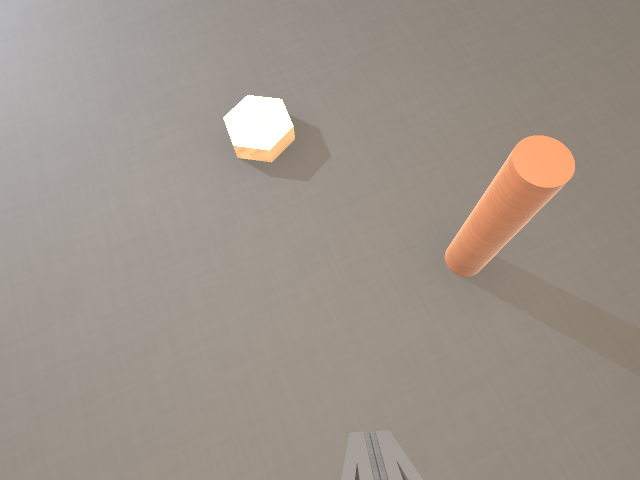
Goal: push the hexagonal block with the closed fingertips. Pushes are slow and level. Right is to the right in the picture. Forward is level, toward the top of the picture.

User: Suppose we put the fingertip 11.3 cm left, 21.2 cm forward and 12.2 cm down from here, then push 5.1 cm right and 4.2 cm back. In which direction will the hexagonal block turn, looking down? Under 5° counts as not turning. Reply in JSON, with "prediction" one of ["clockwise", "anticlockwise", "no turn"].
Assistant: {"prediction": "anticlockwise"}
